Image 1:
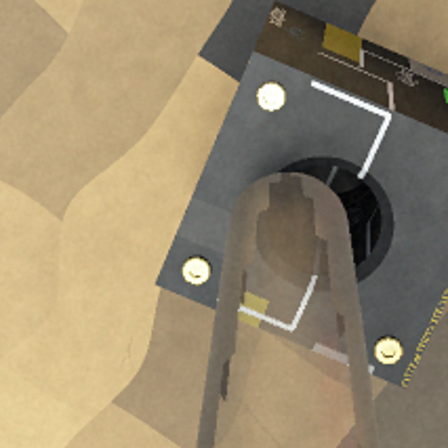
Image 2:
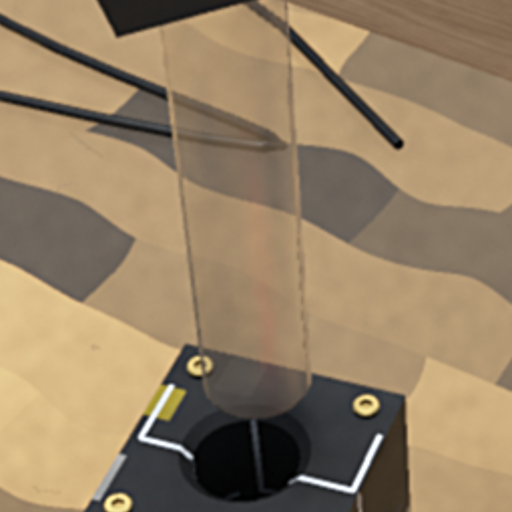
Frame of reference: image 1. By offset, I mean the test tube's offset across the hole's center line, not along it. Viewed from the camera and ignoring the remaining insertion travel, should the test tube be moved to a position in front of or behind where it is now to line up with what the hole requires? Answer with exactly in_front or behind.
behind
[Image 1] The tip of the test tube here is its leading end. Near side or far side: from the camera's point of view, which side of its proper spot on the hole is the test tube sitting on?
Near side
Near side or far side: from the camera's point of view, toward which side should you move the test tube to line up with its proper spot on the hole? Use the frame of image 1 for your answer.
Far side
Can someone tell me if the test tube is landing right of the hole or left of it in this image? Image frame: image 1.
It's landing left of it.
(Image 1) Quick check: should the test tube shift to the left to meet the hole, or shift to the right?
It should shift to the right.
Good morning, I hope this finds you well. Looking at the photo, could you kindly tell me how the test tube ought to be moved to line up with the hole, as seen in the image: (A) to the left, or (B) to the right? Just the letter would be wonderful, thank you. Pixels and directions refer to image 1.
B
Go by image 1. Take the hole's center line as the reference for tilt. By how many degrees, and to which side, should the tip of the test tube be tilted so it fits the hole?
3° to the right
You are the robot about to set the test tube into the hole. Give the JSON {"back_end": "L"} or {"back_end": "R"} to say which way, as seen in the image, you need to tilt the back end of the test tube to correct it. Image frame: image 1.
{"back_end": "L"}
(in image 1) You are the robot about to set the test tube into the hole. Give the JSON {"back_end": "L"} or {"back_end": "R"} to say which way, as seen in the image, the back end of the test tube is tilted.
{"back_end": "R"}
